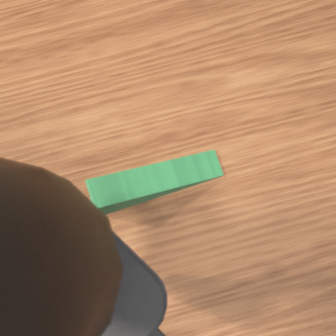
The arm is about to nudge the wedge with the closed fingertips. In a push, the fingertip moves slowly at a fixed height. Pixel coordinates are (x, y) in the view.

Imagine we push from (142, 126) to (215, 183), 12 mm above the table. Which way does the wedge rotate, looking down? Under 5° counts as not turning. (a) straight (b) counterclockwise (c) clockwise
c
